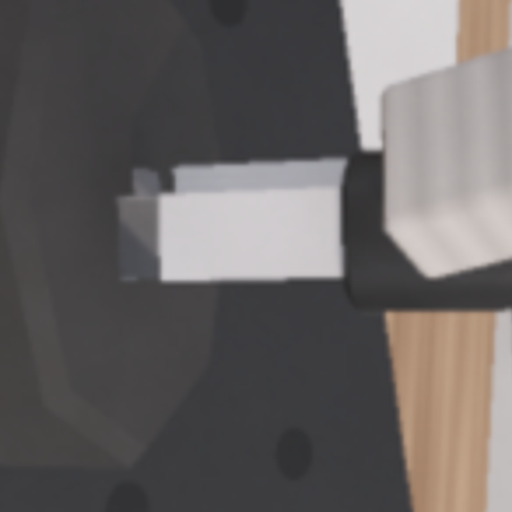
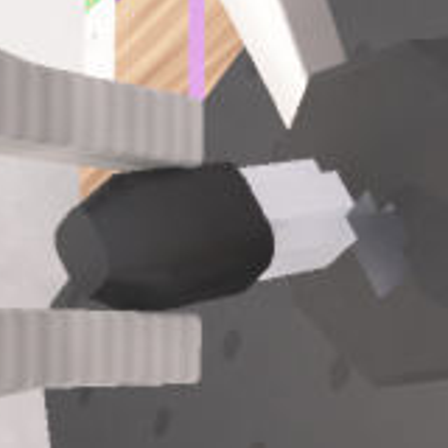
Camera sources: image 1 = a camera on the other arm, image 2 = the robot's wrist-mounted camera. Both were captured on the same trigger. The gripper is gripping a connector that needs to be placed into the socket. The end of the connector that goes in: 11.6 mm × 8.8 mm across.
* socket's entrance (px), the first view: (148, 238)
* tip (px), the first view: (185, 237)
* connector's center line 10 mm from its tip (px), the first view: (304, 234)
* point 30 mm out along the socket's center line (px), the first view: (504, 226)
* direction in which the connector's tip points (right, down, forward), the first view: [-0.91, 0.01, 0.40]
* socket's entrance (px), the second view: (374, 244)
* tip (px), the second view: (321, 212)
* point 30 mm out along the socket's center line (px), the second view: (193, 280)
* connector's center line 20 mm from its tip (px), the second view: (199, 233)
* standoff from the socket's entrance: 5.6 mm
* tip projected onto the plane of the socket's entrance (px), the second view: (352, 207)
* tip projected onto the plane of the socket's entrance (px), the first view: (120, 240)
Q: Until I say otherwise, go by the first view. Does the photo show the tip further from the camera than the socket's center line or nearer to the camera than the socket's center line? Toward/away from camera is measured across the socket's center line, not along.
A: nearer
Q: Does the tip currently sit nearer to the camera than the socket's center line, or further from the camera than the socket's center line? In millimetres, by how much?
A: 5.7 mm nearer
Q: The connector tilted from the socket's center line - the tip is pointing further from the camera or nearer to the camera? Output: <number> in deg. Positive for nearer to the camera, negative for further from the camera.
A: -0.1
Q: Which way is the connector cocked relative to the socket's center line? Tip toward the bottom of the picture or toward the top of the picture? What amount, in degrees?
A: 0.1° down
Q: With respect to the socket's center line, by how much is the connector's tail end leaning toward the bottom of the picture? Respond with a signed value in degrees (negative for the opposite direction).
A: -0.1
